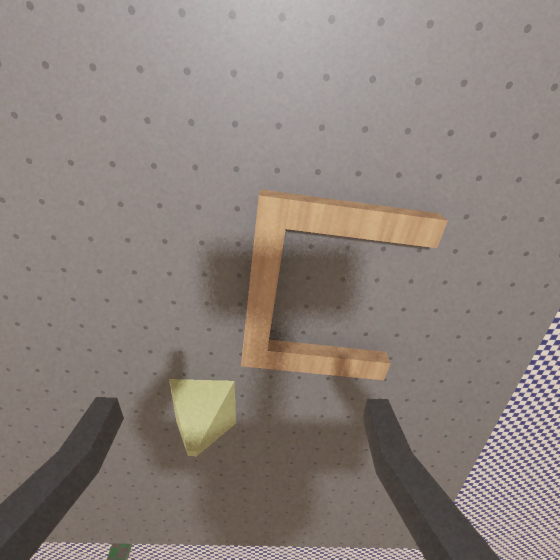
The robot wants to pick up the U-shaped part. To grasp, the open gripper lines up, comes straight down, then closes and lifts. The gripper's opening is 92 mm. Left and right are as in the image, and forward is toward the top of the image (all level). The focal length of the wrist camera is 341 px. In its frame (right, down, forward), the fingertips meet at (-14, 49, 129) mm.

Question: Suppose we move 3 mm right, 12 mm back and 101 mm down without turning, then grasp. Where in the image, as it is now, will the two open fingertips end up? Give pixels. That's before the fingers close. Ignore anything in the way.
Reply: (192, 291) and (333, 292)

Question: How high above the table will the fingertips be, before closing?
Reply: 5 mm

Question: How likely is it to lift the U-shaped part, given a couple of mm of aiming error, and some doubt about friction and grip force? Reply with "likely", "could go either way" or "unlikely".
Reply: likely

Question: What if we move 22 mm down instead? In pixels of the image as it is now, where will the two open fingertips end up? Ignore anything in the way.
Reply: (141, 366) and (353, 367)

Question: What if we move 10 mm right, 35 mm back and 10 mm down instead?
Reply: (169, 443) and (372, 444)

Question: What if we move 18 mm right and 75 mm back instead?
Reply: (193, 511) and (382, 512)

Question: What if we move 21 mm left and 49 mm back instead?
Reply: (99, 482) and (304, 483)

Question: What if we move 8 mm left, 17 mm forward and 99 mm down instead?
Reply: (167, 253) and (319, 254)

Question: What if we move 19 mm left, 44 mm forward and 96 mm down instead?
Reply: (137, 210) and (302, 212)

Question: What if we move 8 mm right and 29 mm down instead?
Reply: (164, 354) and (368, 356)

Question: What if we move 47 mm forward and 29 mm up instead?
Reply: (25, 374) and (414, 377)
